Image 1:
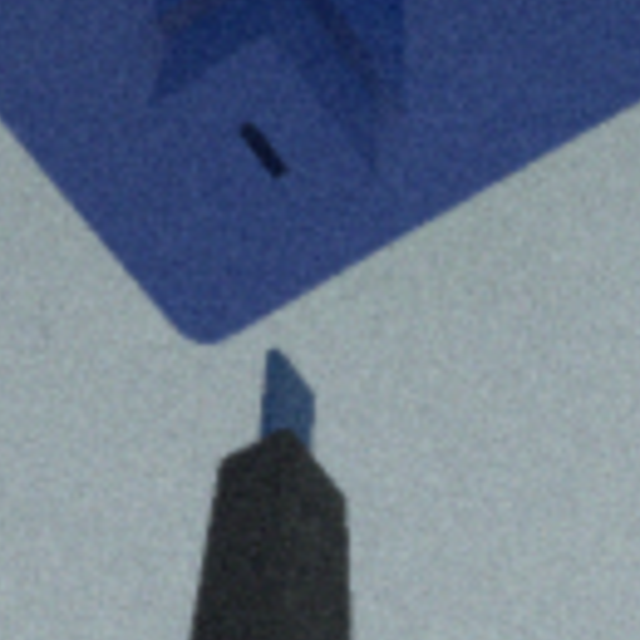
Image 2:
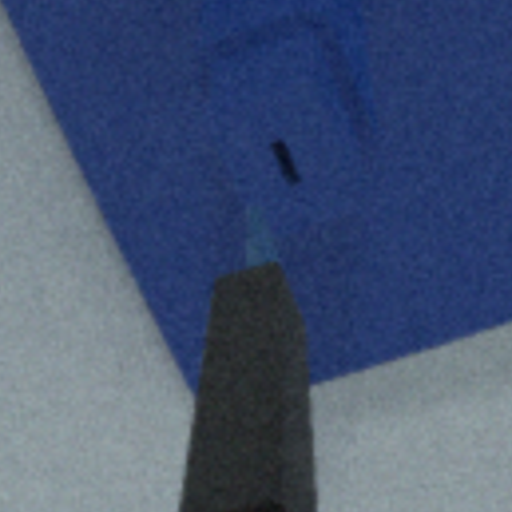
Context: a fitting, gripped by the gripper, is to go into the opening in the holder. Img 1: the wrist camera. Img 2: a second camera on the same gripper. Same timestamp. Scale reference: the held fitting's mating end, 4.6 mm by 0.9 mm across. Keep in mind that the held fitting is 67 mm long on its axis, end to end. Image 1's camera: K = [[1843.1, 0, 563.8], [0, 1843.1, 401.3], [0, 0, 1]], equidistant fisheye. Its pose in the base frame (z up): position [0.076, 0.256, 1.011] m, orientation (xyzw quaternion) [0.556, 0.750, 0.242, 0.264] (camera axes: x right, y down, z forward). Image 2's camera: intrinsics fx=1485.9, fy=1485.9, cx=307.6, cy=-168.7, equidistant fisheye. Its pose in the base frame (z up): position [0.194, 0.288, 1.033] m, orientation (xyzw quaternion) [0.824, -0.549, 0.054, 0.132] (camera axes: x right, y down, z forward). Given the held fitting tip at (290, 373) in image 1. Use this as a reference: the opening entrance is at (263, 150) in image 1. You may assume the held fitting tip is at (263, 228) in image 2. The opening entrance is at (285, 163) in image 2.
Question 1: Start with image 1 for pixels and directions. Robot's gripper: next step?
Twist the fitting 2 degrees anticlockwise, as seen from its back end. Move the fitting 3.4 mm to the left and 4.5 mm toward the viewer. Then push it straight in.
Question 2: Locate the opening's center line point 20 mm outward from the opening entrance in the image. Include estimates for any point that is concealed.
(245, 290)
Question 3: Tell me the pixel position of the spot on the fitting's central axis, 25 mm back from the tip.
(273, 632)
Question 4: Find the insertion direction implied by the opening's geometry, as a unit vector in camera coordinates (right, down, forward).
[-0.08, -0.56, 0.82]
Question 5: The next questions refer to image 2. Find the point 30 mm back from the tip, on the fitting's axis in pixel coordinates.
(254, 457)
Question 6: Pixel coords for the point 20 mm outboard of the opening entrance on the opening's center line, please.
(284, 270)
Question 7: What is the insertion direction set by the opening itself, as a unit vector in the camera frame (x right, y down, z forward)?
[-0.01, -0.25, 0.97]
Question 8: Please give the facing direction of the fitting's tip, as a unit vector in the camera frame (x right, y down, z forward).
[-0.01, -0.25, 0.97]
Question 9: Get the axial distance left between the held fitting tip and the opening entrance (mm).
22.1 mm
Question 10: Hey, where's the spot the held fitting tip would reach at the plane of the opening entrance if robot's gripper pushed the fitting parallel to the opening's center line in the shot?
(267, 112)
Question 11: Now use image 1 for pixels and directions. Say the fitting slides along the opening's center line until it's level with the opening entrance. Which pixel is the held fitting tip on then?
(303, 209)
